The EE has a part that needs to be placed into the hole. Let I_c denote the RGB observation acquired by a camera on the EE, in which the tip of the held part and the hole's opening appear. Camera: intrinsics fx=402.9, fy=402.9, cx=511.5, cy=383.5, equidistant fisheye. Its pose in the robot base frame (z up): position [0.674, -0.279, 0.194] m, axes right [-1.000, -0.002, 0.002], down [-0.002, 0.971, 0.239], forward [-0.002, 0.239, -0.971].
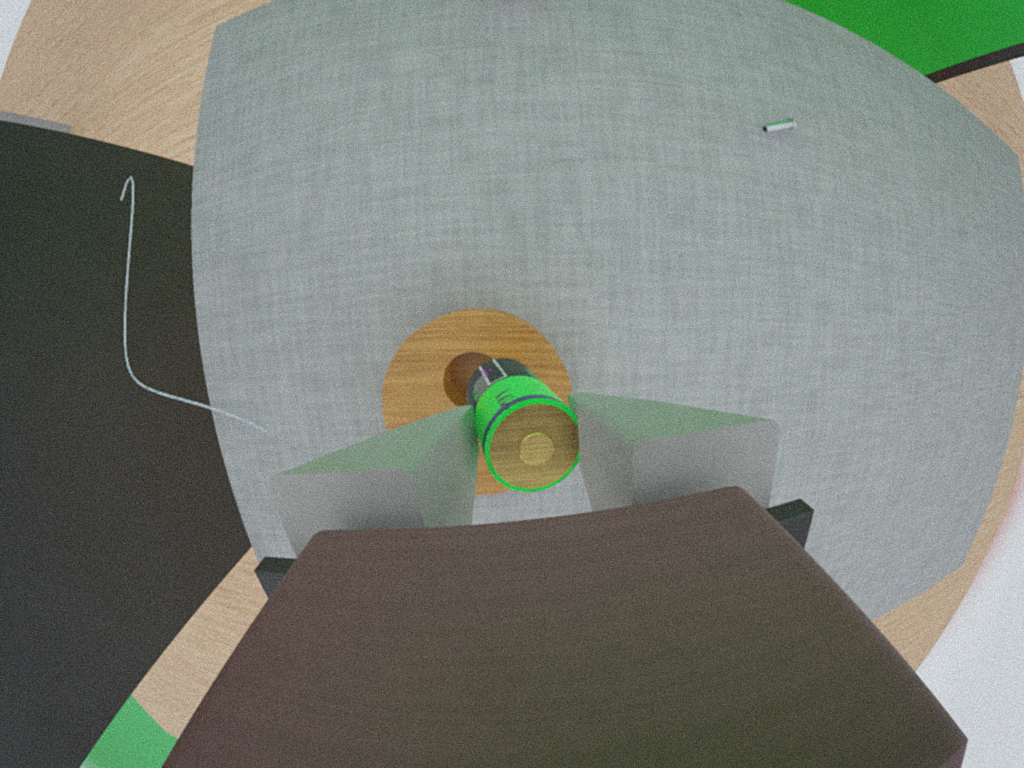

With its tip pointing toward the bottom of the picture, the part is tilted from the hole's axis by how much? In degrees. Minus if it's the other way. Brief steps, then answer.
Tip at (502,392)
50 mm back along its center line: (527,434)
If it were straight, that would be at (498,431)
The difference has a component of 4.5 px toward the bottom of the picture
At about 2.74 px/mm, that's 4.5 / 2.74 = 1.6 mm
Its rear end leans asin(1.6 / 50) = 2° that way, so its tip points toward the top of the picture
=> -2

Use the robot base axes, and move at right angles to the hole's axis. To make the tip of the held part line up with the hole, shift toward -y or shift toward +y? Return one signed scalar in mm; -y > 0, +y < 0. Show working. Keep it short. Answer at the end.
Move to the right ≈ -16.7 mm, along [-1.00, 0.00, 0.00]
Move toward the bottom of the picture ≈ 3.6 mm, along [0.00, 1.00, 0.00]
y: -16.7 × 0.0 + 3.6 × 1.0 = 3.6 mm
=> -3.6

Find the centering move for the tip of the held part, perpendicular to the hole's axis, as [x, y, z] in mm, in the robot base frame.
[16.7, 3.6, 0.0]

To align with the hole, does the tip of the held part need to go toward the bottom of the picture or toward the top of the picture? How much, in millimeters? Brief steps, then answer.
Tip at (502,392), hole at (473,381)
Gap along the axis ≈ 36.6 mm
Pushed straight in, it lands at (503,375)
Its miss has a component of 6.4 px toward the top of the picture
Scale that way ≈ 1.78 px/mm
Offset = 6.4 / 1.78 = 3.6 mm
=> 3.6 mm down

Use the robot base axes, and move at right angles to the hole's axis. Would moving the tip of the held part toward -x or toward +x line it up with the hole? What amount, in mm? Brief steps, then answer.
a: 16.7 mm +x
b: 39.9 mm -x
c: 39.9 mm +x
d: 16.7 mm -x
Move to the right ≈ -16.7 mm, along [-1.00, 0.00, 0.00]
Move toward the bottom of the picture ≈ 3.6 mm, along [0.00, 1.00, 0.00]
x: -16.7 × -1.0 + 3.6 × 0.0 = 16.7 mm
=> a

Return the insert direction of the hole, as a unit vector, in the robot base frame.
[0.00, 0.00, -1.00]

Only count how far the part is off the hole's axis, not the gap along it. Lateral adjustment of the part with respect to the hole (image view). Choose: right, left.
Left

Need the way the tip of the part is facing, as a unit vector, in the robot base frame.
[0.20, -0.03, -0.98]

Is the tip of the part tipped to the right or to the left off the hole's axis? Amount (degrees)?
11° left
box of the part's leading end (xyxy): [466, 357, 536, 426]
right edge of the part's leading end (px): (536,390)
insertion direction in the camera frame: [0.00, -0.24, 0.97]
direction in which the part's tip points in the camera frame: [-0.20, -0.27, 0.94]
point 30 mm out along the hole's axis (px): (467,396)
